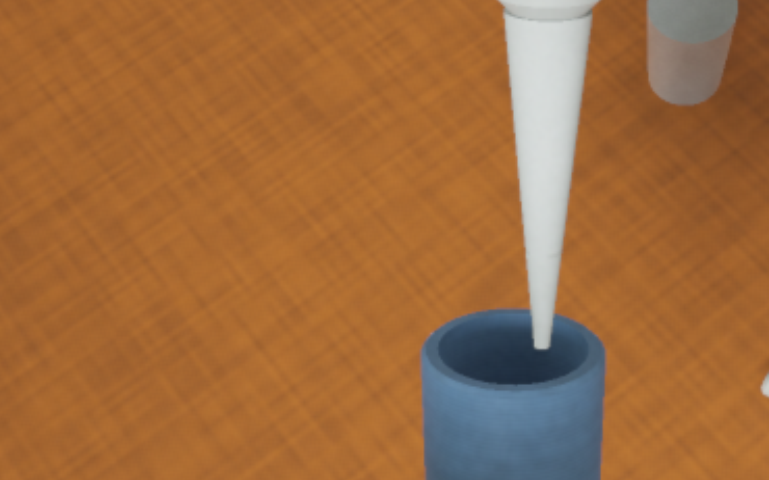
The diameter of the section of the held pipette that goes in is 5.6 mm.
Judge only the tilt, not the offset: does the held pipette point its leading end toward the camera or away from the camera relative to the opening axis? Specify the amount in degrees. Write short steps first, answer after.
If it were straight, the held pipette would be seen about 62° from end-on
It's seen about 62° from end-on
Its tail end leans 62 - 62 = 0°
=> 0 deg

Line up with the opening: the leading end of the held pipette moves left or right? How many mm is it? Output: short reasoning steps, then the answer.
Leading end at (541, 345), opening at (513, 347)
Gap along the axis ≈ 2.3 mm
Pushed straight in, it lands at (541, 373)
Its miss has a component of 28.4 px right
Scale that way ≈ 13.42 px/mm
Offset = 28.4 / 13.42 = 2.1 mm
=> left, 2.1 mm

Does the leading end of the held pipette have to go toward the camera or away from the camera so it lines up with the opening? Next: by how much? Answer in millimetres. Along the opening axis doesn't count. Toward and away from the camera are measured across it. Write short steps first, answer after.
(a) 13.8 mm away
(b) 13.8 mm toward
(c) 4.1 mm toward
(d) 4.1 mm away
Leading end at (541, 345), opening at (513, 347)
Gap along the axis ≈ 2.3 mm
Pushed straight in, it lands at (541, 373)
Its miss has a component of 26.2 px toward the camera
Scale that way ≈ 6.46 px/mm
Offset = 26.2 / 6.46 = 4.1 mm
=> d

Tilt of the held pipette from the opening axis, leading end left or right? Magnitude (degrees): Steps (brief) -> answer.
Leading end at (541, 345)
20 mm back along its center line: (547, 72)
If it were straight, that would be at (546, 71)
The difference has a component of 0.2 px right
At about 15.53 px/mm, that's 0.2 / 15.53 = 0.0 mm
Its tail end leans asin(0.0 / 20) = 0° that way
=> 0 deg

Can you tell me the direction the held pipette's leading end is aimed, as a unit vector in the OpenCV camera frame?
[0.00, 0.87, 0.49]

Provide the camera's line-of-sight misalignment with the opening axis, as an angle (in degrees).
62 deg
